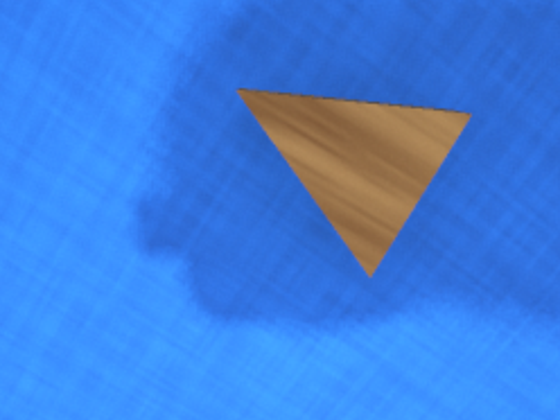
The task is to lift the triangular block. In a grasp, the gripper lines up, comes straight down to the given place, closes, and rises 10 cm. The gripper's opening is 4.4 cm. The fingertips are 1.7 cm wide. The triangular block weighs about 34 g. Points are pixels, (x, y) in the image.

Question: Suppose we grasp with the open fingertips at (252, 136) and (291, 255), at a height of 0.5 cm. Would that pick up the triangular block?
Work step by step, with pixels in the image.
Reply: Way in: a finger hits the triangular block at (268, 134).
Answer: No
